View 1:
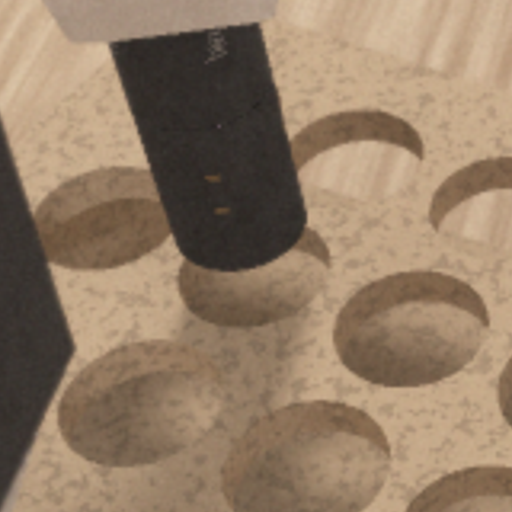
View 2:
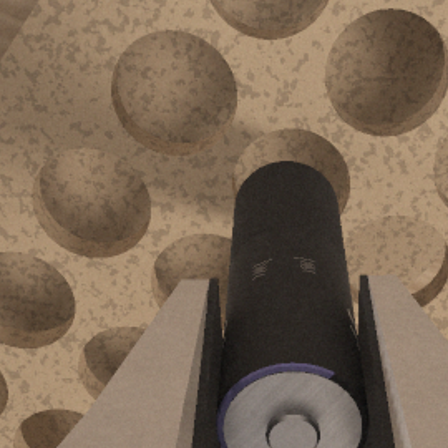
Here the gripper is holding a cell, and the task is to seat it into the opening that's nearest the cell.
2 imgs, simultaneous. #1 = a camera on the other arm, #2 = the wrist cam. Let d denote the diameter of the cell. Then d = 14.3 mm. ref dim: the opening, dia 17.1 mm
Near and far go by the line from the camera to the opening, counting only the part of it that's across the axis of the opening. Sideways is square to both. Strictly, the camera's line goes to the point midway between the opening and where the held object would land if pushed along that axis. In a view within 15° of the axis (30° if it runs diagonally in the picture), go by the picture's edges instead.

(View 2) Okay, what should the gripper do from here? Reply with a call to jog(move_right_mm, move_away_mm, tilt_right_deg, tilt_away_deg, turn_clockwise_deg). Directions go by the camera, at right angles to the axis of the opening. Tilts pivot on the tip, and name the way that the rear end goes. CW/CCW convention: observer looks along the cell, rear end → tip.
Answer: jog(0.8, -0.1, 0, 0, 0)
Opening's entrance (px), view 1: [254, 270]
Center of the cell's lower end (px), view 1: [241, 226]
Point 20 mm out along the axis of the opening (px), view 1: [216, 142]
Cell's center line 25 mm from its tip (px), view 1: [190, 50]
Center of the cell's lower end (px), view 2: [286, 209]
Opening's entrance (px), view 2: [291, 186]
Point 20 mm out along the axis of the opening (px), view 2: [293, 246]
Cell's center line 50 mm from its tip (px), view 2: [292, 429]
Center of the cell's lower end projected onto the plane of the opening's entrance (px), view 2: [285, 187]
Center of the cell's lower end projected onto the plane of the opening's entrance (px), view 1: [256, 275]
